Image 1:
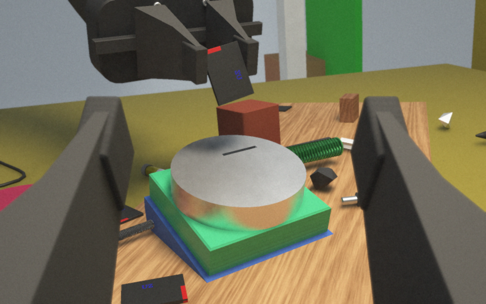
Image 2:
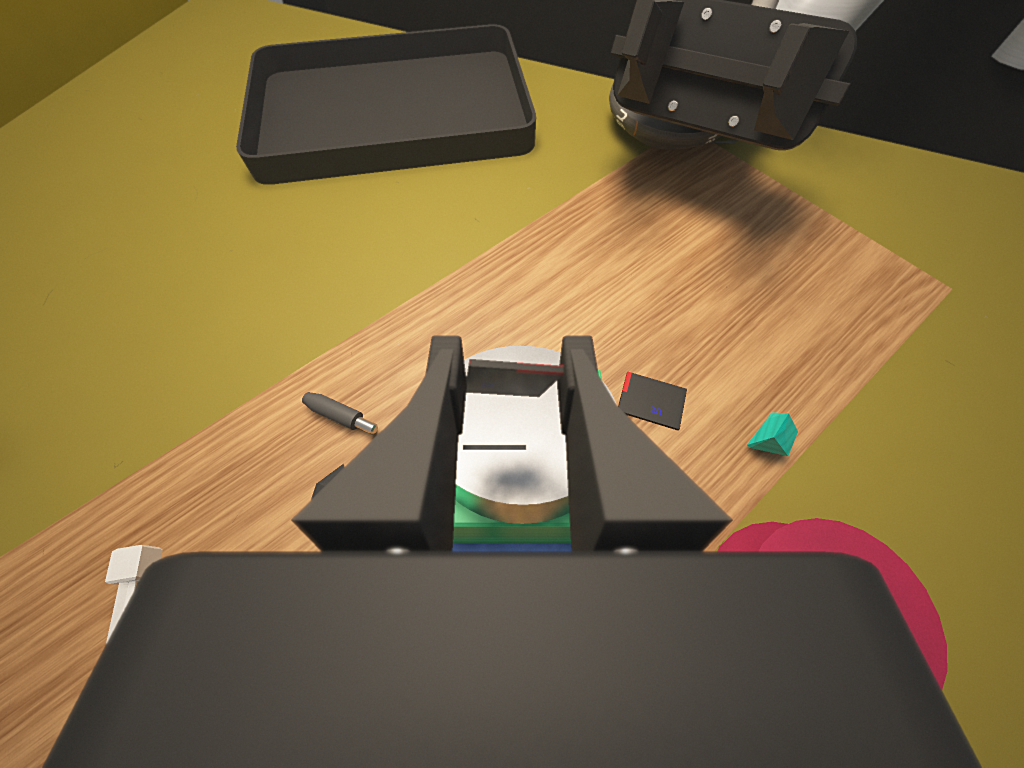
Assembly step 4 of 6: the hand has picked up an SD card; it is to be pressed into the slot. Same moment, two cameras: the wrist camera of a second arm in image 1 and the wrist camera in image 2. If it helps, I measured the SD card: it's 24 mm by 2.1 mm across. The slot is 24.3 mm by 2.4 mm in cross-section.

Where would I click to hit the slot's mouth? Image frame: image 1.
(239, 150)

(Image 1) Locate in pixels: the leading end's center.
(236, 99)

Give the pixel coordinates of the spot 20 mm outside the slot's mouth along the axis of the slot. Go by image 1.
(241, 121)

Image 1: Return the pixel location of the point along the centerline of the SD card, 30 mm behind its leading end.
(220, 49)

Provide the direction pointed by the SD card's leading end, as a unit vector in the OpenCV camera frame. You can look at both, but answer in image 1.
[0.31, 0.94, 0.16]

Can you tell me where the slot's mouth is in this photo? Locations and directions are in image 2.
(494, 447)

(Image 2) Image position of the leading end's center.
(502, 391)

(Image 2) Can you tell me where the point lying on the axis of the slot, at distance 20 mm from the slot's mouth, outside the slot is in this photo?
(492, 415)

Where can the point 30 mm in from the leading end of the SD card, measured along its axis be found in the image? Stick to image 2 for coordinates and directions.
(516, 368)

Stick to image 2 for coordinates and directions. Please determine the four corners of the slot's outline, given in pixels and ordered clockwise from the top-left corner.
(462, 444), (526, 444), (526, 449), (462, 449)

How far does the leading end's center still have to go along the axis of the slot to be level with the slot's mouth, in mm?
34.3 mm

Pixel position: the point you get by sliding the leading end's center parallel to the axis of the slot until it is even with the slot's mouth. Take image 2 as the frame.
(503, 450)

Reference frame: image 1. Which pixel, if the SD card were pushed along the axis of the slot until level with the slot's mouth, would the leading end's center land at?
(233, 150)

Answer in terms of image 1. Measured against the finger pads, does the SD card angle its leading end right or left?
right

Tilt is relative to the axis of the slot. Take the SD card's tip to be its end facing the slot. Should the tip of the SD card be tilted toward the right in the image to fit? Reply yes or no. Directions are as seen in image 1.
no

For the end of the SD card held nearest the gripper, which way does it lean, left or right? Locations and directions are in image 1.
left

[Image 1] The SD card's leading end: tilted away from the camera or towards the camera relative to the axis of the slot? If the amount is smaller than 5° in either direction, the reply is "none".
towards

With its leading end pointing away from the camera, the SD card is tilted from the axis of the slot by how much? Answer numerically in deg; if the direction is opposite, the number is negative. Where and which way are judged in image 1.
-20

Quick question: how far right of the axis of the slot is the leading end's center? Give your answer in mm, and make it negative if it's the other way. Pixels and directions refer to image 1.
-3.9

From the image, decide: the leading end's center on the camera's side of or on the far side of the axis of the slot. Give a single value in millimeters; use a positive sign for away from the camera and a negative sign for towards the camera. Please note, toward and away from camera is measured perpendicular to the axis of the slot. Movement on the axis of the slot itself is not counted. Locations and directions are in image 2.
-1.8

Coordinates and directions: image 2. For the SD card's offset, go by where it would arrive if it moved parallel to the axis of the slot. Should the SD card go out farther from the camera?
Yes
